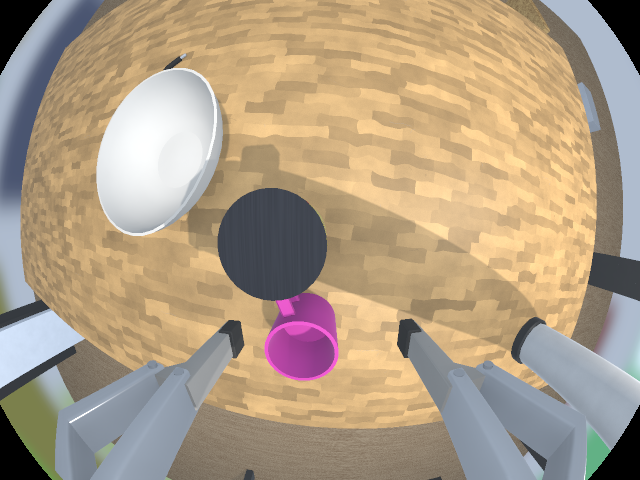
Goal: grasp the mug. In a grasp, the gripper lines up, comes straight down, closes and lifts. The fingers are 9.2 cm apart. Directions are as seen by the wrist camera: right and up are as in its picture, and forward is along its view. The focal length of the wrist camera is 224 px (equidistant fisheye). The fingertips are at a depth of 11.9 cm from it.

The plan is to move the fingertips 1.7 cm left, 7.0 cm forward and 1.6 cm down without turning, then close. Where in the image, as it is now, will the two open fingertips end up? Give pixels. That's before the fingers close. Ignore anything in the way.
(250, 318) and (352, 319)

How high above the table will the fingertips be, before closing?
6.7 cm

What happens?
It slips out as the fingers close.

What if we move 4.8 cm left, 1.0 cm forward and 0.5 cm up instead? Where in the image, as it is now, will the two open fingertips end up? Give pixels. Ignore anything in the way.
(184, 313) and (315, 322)

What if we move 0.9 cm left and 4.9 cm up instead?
(223, 252) and (387, 249)
